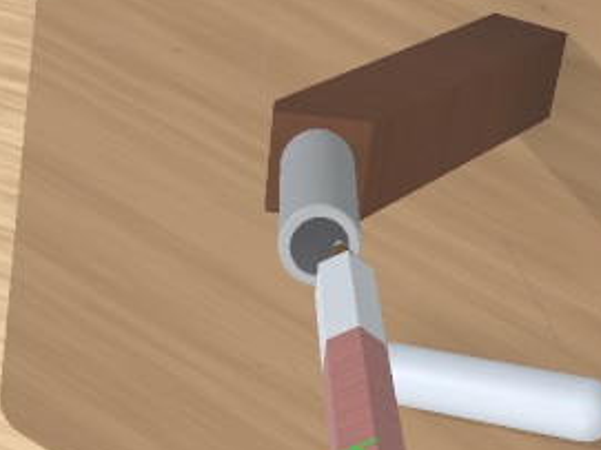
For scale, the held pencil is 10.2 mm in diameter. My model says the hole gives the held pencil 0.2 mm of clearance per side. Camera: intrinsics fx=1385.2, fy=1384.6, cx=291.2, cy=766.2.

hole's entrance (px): (319, 247)
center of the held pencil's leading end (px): (338, 243)
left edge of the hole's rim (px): (289, 248)
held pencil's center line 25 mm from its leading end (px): (346, 300)
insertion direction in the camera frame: [0.00, -0.68, 0.73]
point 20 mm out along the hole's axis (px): (321, 295)
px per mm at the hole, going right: 5.7
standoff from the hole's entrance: 6.5 mm
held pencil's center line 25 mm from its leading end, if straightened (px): (342, 306)
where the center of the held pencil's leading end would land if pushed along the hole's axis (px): (338, 228)
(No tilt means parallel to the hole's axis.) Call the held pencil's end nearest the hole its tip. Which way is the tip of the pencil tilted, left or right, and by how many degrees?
Left, 2 degrees
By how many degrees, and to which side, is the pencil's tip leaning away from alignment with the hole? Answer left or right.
2 degrees, left
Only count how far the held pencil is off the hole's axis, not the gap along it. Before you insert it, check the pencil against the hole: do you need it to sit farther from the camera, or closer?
Farther
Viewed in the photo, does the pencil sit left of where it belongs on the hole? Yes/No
No
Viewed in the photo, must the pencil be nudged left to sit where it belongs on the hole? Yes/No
Yes
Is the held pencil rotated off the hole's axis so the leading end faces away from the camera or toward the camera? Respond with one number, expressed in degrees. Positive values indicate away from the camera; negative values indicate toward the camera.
2
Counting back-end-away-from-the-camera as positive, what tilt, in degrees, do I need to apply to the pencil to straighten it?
2 degrees
